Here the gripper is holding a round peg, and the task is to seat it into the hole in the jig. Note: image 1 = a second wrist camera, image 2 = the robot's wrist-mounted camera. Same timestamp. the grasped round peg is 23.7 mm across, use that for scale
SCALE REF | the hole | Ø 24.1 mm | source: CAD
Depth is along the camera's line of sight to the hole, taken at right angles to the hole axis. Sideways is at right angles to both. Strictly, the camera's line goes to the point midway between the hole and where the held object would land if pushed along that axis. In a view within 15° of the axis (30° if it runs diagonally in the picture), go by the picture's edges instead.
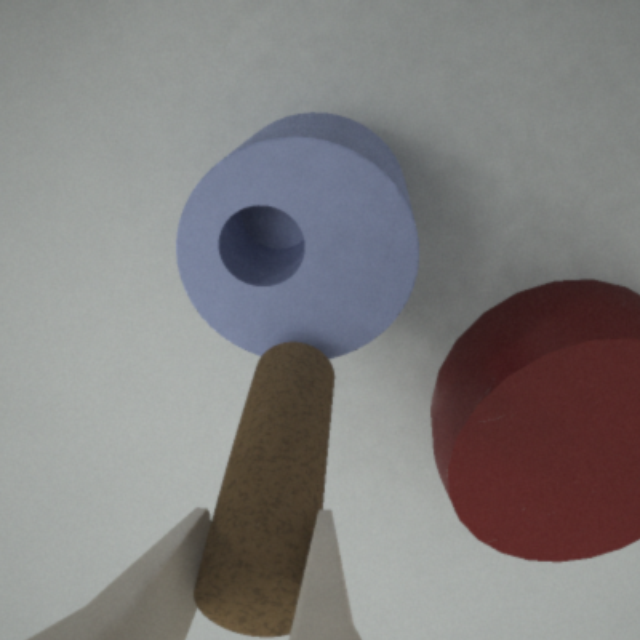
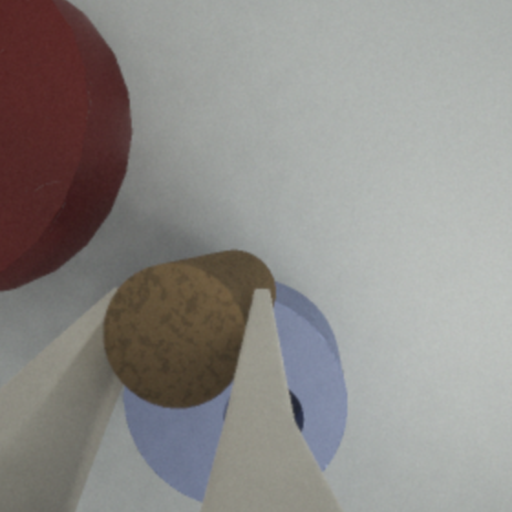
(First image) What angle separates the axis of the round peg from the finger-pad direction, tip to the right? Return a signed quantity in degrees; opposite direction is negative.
0

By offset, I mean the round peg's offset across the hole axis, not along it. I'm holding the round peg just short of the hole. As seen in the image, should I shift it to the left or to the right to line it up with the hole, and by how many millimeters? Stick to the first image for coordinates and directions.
To the left, 20.3 mm

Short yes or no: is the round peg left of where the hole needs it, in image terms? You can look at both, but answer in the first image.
No

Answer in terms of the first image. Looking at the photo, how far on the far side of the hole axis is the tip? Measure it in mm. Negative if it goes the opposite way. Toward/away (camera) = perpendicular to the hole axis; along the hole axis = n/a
33.6

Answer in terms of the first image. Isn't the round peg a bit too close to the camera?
No
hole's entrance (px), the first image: (261, 246)
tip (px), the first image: (295, 376)
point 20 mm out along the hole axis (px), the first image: (247, 274)
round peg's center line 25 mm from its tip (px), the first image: (284, 428)
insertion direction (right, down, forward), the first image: [0.00, -0.66, 0.76]
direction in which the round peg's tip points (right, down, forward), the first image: [0.00, -0.66, 0.76]
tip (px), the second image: (234, 291)
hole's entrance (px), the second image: (263, 418)
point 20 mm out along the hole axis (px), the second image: (257, 439)
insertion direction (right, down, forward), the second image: [0.00, 0.00, 1.00]
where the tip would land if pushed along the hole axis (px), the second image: (236, 289)
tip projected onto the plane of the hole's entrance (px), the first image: (297, 365)
